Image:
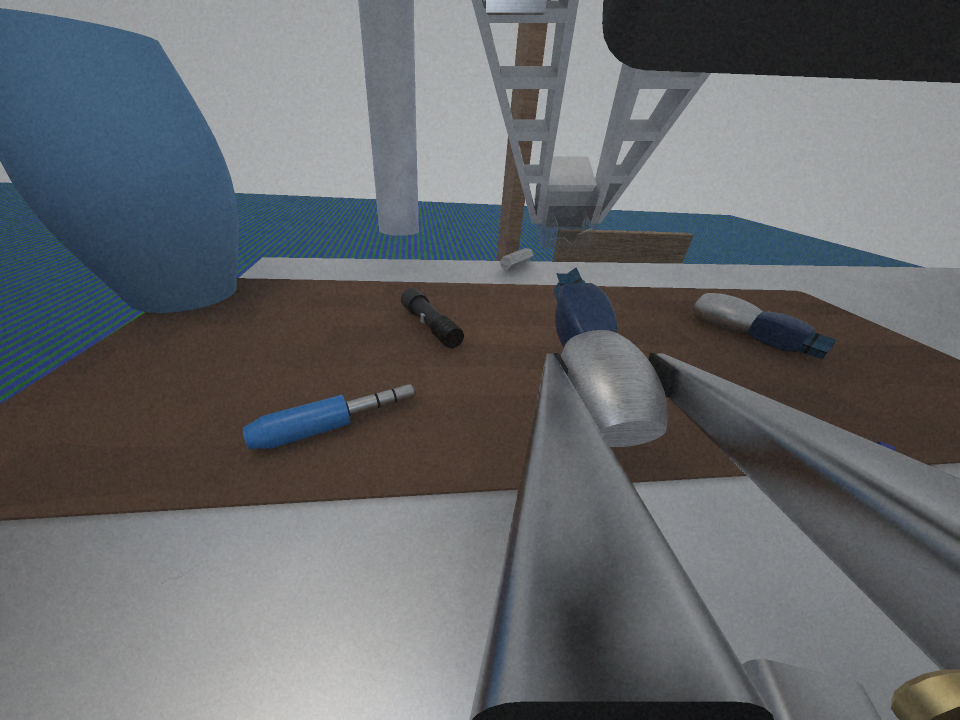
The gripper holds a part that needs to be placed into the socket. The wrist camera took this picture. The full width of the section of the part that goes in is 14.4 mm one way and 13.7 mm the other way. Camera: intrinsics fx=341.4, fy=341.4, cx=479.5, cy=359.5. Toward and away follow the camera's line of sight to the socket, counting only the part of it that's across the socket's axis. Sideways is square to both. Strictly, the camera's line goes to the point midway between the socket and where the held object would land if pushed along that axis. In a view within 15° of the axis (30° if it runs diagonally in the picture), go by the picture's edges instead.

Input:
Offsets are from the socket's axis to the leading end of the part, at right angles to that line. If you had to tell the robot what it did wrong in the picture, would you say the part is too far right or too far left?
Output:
I'd say it's too far left.

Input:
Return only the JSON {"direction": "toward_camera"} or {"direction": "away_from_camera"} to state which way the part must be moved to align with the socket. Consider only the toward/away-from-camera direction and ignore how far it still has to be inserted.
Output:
{"direction": "toward_camera"}

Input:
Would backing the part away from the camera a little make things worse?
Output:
Yes

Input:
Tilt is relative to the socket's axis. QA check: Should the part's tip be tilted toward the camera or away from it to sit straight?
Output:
The tip should be tilted 8° toward the camera.

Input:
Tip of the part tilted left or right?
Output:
Left

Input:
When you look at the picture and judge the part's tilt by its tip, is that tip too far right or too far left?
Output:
The tip is too far left.

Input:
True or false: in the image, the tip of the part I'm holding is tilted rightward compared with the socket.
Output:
False
